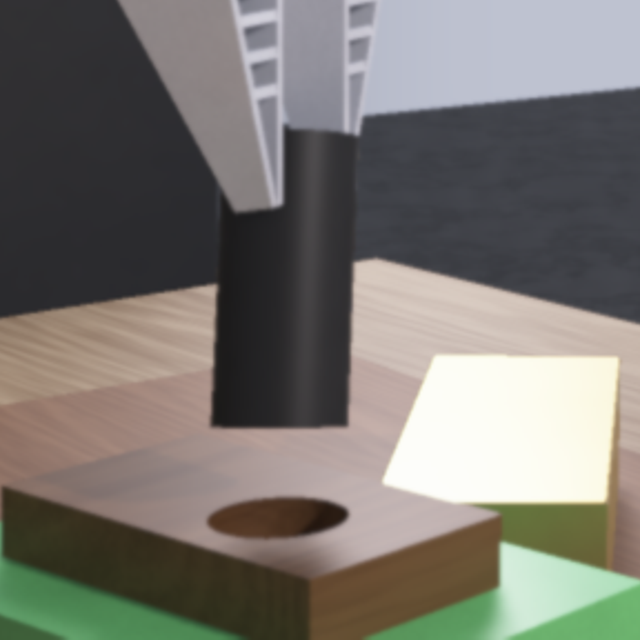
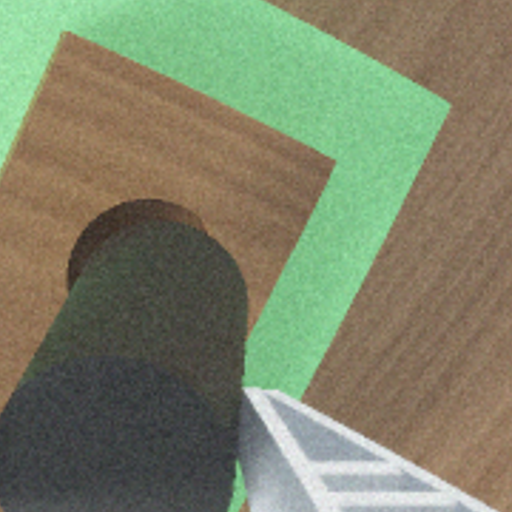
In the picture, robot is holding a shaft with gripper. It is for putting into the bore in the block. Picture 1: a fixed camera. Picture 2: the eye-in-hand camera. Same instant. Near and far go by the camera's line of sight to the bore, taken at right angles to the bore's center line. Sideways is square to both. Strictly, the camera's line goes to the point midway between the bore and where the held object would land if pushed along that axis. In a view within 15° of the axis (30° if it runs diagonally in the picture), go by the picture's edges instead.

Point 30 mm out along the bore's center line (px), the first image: (278, 328)
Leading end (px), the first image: (279, 427)
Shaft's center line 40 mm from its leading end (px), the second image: (119, 443)
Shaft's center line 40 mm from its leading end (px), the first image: (290, 170)
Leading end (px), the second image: (162, 304)
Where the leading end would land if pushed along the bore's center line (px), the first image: (279, 517)

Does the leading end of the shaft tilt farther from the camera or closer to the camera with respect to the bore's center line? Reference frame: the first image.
Closer
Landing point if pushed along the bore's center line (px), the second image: (146, 277)
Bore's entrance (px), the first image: (278, 517)

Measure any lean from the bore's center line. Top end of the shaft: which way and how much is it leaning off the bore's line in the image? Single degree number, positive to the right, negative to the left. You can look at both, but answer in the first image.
2°

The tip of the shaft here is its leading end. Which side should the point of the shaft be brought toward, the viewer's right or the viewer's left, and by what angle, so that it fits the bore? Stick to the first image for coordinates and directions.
The viewer's right, 2°
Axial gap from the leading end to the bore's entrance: 14 mm
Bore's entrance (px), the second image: (147, 278)

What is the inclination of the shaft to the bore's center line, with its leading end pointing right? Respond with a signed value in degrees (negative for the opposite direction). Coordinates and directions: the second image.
14

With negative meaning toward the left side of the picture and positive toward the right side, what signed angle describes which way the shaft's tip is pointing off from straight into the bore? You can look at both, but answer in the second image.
+14°
